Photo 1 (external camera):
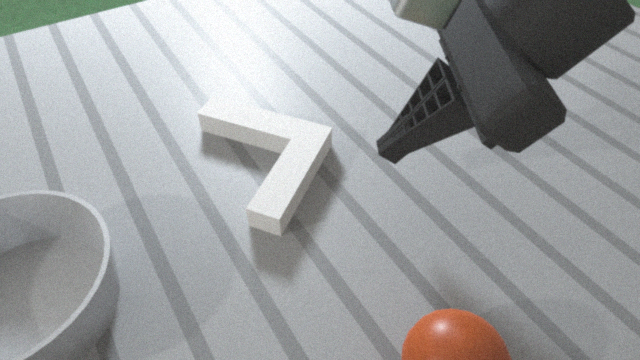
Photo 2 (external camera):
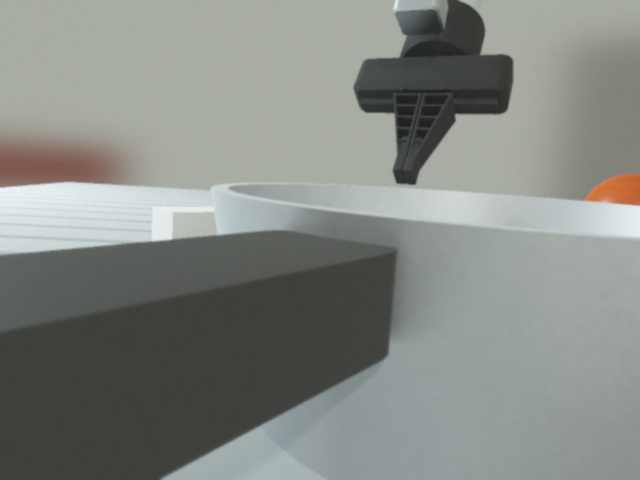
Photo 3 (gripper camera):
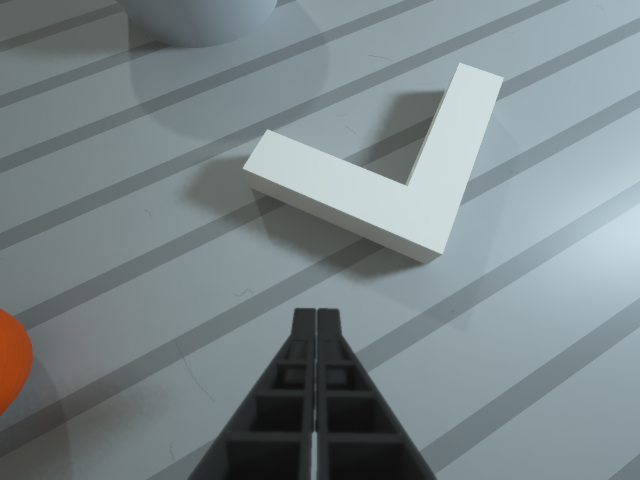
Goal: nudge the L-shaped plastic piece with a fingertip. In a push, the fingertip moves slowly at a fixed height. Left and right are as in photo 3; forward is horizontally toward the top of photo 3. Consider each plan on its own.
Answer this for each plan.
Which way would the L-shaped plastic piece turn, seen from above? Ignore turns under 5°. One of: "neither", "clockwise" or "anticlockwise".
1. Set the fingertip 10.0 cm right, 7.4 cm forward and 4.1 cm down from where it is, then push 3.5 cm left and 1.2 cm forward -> neither
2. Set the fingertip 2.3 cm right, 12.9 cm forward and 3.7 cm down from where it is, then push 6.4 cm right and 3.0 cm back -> clockwise
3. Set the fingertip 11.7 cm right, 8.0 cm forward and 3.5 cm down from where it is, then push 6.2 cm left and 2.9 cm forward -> anticlockwise
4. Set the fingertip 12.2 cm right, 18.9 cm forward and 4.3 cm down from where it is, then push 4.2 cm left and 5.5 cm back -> neither
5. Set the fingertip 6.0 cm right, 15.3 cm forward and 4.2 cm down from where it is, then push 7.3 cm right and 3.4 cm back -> clockwise
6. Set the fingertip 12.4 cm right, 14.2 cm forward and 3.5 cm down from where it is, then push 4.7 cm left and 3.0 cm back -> anticlockwise
